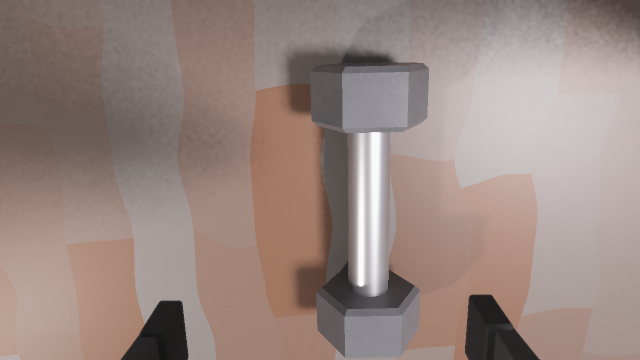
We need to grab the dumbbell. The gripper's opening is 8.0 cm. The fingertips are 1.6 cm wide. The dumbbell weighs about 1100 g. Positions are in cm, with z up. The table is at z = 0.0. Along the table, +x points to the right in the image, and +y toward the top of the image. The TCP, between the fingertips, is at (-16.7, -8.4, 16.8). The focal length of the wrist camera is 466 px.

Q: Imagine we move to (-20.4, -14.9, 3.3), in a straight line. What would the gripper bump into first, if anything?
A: The dumbbell
